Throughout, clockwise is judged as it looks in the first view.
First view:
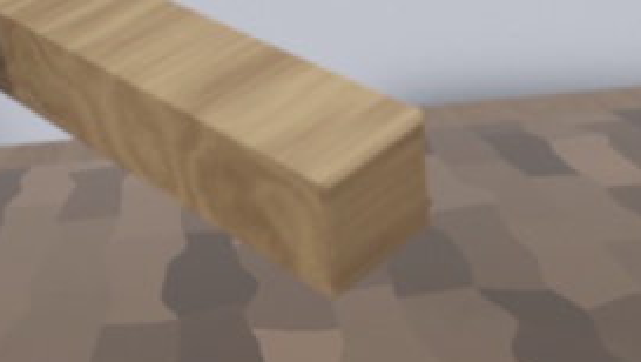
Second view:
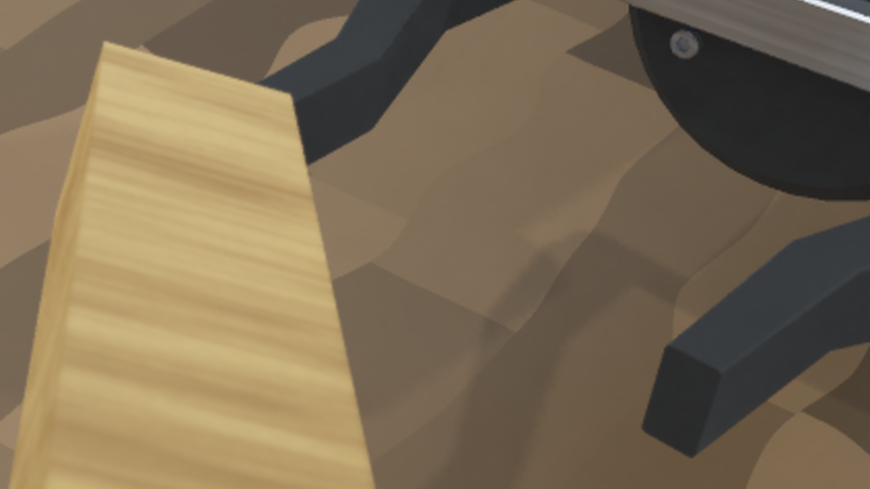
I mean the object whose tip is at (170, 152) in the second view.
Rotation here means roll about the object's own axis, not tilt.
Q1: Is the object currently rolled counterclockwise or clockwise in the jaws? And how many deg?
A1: Counterclockwise, 17°
